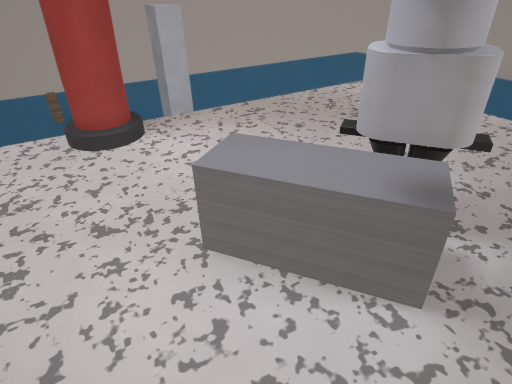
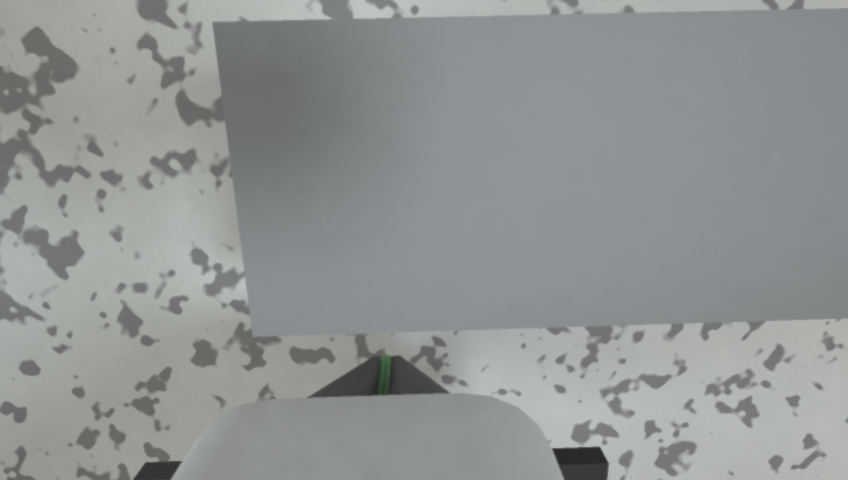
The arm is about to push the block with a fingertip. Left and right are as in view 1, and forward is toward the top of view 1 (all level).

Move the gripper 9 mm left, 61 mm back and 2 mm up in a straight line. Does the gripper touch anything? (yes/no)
yes
